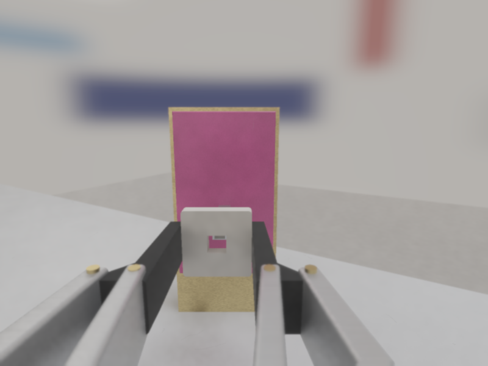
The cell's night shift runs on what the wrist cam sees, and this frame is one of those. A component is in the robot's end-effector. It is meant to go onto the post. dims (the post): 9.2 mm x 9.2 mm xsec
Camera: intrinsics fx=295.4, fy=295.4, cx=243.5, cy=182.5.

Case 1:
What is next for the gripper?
It's lined up and straight, so slide it straight on.
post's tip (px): [219, 233]
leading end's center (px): [217, 239]
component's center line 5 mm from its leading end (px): [217, 242]
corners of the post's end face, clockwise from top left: [214, 228], [225, 228], [225, 238], [214, 238]
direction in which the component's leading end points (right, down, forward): [0.00, -0.20, 0.98]
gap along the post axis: 10 mm
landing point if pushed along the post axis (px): [219, 233]
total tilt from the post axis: 0 degrees
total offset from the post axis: 0 mm
